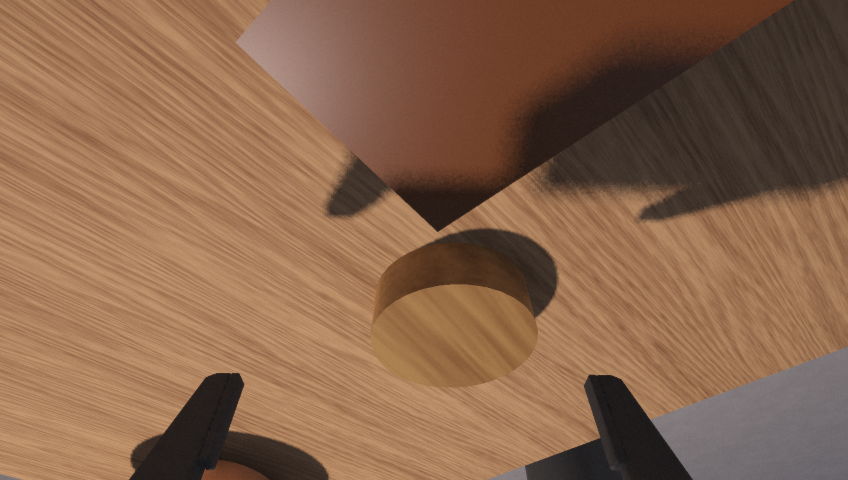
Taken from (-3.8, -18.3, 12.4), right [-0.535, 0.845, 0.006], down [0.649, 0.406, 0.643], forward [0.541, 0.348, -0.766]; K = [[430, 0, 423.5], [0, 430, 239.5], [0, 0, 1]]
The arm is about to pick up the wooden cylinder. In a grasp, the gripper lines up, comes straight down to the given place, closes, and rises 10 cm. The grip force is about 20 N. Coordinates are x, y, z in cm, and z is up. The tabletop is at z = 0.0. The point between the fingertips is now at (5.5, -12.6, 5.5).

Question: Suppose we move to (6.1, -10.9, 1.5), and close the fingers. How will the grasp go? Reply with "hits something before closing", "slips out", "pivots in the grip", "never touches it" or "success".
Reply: success

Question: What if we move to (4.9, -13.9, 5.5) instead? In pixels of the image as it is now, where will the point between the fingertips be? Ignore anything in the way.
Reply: (386, 354)

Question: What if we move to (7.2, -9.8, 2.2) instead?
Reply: (454, 343)

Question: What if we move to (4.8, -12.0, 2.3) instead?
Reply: (444, 290)
